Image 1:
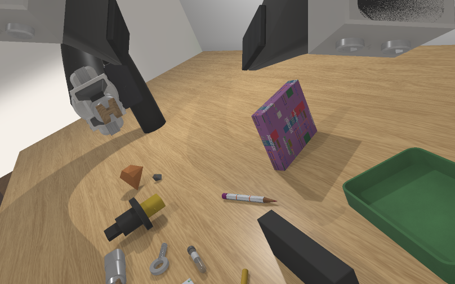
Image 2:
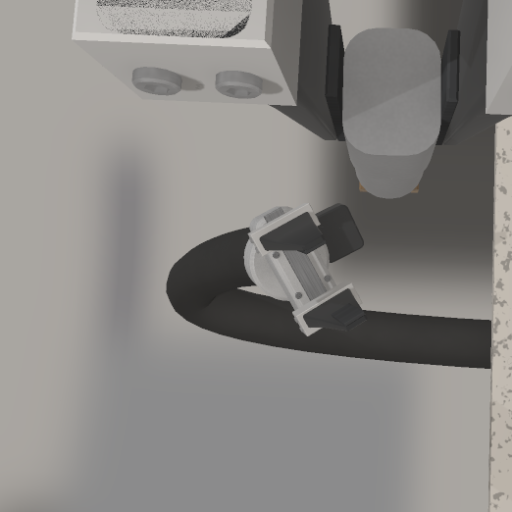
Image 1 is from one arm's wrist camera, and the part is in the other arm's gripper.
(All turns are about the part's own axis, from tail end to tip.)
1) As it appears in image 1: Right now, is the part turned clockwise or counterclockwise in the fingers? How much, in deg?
2° clockwise

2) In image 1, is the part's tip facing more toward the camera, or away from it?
toward
